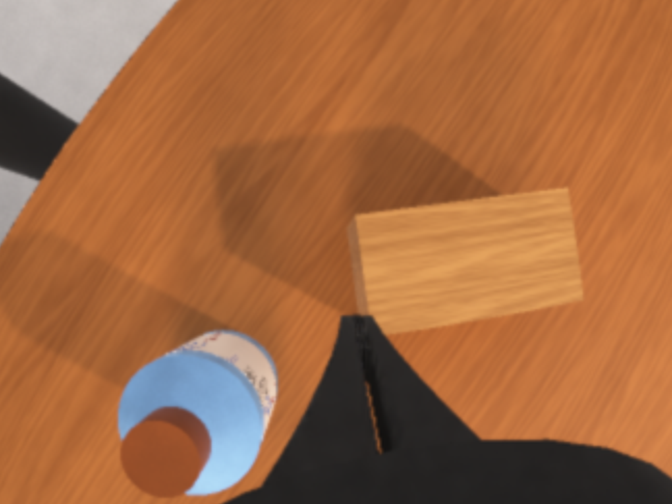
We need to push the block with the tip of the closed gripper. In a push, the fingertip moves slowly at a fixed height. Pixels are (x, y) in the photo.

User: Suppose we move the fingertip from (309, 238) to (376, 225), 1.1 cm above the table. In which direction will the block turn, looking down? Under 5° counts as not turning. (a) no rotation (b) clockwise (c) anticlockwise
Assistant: b
